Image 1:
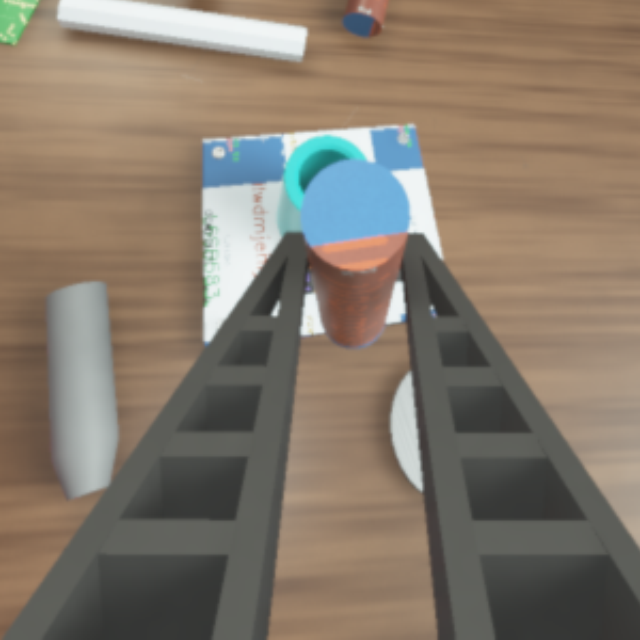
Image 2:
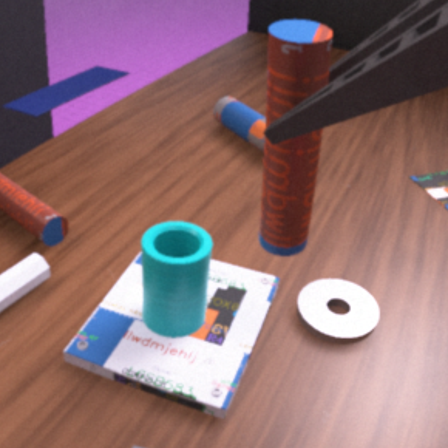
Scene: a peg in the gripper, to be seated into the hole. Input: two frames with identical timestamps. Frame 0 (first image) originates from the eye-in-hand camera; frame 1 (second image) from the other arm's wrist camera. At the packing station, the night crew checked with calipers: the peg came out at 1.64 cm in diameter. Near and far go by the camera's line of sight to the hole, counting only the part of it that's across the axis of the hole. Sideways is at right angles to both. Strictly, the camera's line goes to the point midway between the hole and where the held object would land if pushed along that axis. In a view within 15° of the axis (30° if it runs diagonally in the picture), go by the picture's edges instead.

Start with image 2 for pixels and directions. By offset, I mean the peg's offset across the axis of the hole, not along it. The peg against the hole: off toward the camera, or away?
toward the camera
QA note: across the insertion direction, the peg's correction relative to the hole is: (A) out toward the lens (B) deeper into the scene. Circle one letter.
B
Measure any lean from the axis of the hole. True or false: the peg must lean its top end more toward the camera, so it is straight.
False
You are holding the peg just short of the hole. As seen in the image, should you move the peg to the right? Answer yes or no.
No
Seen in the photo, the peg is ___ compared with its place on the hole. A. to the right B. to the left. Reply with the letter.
A
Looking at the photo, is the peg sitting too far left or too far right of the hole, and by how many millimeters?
Too far right, 36.6 mm
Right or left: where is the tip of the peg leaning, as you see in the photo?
right
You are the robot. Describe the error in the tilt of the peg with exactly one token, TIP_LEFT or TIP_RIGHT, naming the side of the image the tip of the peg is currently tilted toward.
TIP_RIGHT
